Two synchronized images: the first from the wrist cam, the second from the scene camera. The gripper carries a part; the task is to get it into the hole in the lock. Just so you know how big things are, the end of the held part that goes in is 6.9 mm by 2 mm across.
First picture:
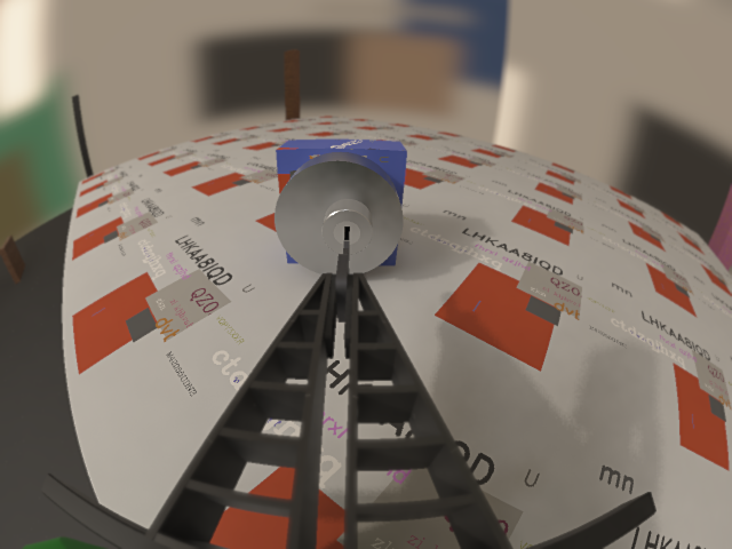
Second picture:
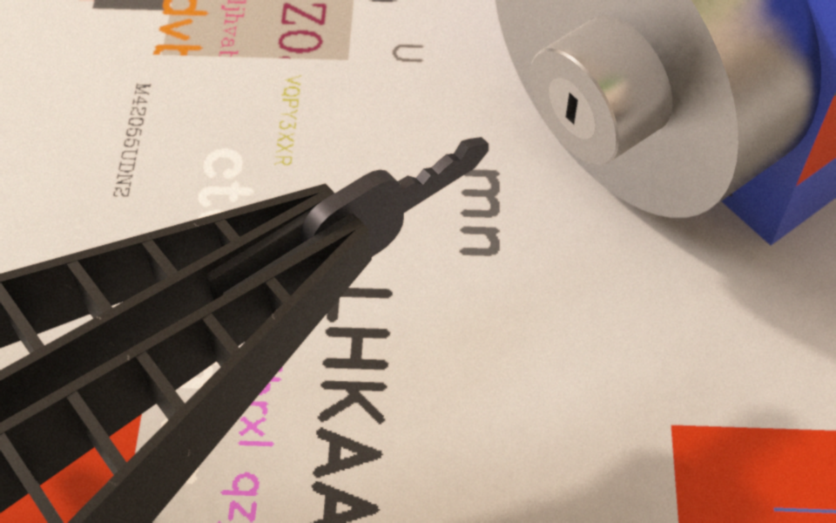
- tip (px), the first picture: (347, 242)
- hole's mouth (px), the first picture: (347, 233)
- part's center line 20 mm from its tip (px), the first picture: (344, 272)
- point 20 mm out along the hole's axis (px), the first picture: (345, 255)
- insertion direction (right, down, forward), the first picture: [0.00, -0.60, 0.80]
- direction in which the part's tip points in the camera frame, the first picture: [0.00, -0.60, 0.80]
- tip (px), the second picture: (485, 143)
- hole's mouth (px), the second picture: (571, 108)
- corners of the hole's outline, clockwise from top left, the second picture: (569, 91), (578, 99), (574, 125), (565, 117)
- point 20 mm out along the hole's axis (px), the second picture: (489, 160)
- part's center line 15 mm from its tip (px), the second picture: (417, 186)
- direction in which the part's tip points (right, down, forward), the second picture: [0.79, -0.52, 0.33]
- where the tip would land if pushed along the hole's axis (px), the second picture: (579, 84)
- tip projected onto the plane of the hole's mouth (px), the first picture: (349, 219)
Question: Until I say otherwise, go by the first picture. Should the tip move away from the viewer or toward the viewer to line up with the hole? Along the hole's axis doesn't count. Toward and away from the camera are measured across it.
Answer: away
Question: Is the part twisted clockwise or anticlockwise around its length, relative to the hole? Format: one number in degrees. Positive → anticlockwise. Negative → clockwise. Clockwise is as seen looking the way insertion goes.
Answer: 1.8
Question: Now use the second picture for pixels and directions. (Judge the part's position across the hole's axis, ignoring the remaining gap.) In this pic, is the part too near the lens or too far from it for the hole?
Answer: Too near
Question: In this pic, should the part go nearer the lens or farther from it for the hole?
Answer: Farther
